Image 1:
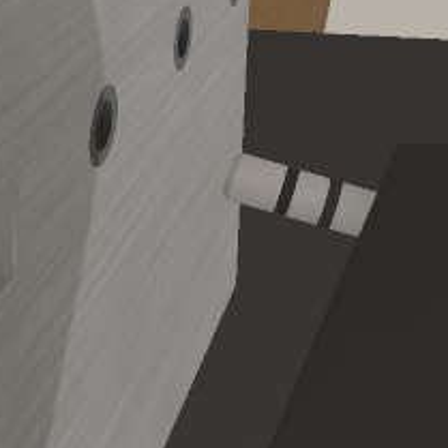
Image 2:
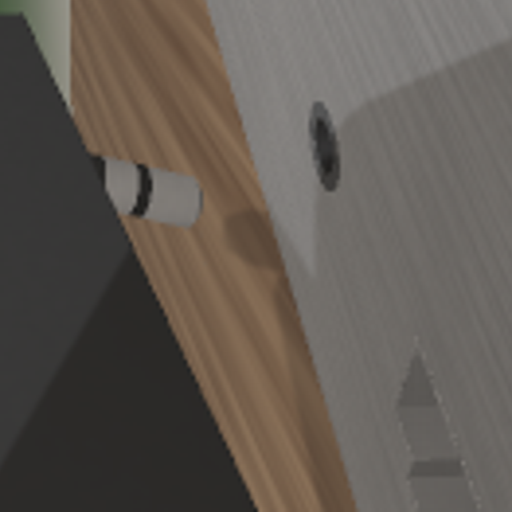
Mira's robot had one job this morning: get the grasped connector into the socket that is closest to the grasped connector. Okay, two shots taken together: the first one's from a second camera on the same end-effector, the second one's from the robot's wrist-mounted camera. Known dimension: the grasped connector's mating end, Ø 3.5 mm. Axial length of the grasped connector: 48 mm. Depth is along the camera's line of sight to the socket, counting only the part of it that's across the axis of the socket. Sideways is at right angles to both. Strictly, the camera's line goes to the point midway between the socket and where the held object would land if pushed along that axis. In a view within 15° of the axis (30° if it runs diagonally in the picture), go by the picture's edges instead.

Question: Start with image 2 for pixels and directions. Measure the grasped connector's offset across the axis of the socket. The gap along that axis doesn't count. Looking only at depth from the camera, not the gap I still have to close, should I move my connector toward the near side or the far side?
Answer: Toward the far side.

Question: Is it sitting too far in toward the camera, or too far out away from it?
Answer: Too far in toward the camera

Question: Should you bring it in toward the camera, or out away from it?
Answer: Out away from it

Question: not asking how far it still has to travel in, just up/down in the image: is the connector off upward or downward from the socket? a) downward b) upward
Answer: a

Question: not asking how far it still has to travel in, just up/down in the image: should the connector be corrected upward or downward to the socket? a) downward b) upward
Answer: b

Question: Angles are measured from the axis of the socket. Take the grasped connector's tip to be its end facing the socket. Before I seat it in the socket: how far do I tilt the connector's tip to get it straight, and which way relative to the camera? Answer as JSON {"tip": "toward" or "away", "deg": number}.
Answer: {"tip": "toward", "deg": 11}

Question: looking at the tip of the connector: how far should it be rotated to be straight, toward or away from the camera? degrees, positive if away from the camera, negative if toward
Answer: -11°

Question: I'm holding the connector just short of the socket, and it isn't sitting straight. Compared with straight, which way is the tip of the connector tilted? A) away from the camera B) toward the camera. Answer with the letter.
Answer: A

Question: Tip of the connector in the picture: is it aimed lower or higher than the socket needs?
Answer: lower

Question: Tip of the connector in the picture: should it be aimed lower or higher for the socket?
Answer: higher

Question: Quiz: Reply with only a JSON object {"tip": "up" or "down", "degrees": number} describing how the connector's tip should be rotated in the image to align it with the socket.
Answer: {"tip": "up", "degrees": 13}
